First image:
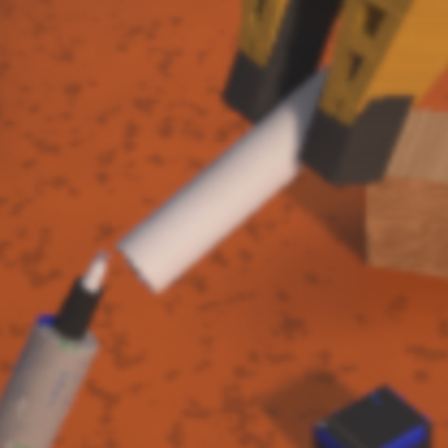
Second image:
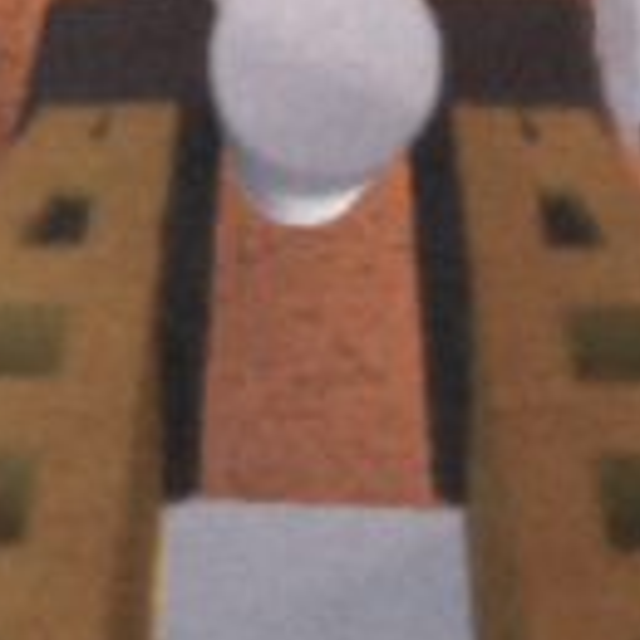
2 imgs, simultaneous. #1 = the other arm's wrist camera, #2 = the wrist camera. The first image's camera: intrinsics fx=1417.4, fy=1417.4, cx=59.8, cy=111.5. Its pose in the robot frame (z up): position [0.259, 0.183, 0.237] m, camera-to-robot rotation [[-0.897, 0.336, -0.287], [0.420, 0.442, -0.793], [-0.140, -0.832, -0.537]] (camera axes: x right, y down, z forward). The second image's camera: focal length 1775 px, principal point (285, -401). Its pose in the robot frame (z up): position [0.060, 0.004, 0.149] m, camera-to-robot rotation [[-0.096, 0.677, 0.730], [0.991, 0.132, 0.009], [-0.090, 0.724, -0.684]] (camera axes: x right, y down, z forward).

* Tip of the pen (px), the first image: (104, 254)
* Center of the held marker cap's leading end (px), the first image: (135, 270)
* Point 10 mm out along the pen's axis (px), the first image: (127, 205)
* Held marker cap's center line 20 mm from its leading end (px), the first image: (225, 193)
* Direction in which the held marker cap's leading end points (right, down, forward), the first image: [-0.76, 0.64, -0.10]
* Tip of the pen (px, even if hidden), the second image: (167, 102)
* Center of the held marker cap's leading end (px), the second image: (299, 151)
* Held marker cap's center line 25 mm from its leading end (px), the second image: (308, 121)
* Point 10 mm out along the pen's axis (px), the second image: (156, 169)
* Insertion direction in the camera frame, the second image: [0.02, -0.22, 0.98]
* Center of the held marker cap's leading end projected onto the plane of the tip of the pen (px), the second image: (299, 129)
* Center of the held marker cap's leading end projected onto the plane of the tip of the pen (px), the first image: (127, 286)

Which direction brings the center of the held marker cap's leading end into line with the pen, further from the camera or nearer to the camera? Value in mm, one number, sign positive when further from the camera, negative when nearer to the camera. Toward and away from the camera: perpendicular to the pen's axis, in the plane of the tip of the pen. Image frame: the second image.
-1

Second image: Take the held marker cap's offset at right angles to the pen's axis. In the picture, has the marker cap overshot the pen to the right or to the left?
It has overshot to the right.

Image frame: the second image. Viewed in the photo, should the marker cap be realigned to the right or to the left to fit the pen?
Left

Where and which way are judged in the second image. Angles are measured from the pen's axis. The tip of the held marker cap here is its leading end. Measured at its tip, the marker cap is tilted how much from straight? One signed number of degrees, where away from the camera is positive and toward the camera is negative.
+34°

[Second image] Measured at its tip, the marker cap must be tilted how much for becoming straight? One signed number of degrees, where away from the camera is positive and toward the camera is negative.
-34°

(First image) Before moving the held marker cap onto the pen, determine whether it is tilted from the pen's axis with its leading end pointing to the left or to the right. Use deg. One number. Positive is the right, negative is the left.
-24

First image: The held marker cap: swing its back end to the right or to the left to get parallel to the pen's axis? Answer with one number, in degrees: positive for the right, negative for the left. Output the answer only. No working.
-24

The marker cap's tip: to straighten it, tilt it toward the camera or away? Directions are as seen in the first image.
Away, by 25°.

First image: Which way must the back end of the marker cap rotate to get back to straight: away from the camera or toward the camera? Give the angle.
Toward the camera, 25°
